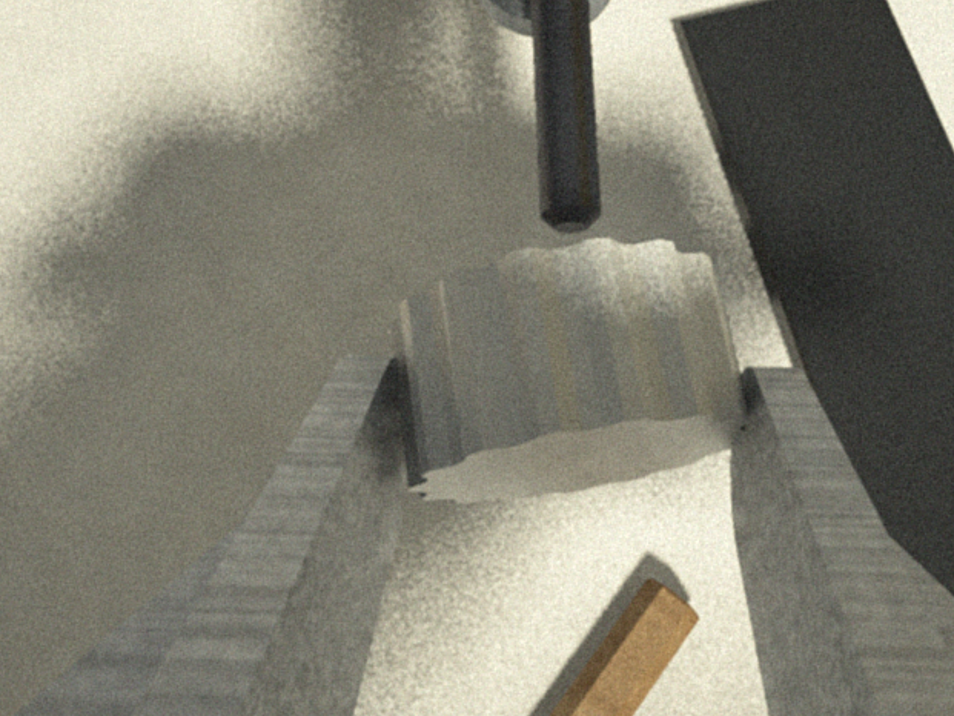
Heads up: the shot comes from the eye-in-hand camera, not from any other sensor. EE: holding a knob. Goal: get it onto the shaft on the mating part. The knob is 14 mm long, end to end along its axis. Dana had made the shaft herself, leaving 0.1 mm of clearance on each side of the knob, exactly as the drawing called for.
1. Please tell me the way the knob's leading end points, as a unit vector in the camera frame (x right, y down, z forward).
[-0.17, -0.93, 0.33]
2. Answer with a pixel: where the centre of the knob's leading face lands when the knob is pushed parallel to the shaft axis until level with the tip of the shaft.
[549, 197]
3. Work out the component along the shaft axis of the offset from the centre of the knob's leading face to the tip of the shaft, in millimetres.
10.4
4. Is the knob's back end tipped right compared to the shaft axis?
yes
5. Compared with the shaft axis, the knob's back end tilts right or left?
right
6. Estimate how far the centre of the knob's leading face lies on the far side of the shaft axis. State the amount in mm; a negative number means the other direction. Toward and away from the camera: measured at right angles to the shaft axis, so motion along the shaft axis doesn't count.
-9.6
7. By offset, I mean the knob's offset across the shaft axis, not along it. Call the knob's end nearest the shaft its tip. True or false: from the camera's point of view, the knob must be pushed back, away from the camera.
True
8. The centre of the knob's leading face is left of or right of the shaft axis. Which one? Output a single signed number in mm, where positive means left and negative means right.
+1.9
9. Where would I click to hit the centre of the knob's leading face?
[554, 307]
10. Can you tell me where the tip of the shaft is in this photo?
[571, 228]
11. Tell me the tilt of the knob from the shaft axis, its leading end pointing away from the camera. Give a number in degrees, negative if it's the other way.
+6
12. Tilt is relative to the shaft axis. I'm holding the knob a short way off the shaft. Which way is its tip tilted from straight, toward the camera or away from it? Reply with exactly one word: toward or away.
away
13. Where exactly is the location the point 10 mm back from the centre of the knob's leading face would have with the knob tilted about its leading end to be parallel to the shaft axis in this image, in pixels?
[559, 419]
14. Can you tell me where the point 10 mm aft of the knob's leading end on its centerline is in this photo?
[574, 415]
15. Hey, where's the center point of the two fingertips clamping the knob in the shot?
[569, 413]
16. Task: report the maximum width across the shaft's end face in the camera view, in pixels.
35
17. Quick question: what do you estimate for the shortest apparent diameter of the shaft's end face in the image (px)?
11
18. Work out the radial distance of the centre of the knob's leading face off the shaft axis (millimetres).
9.8
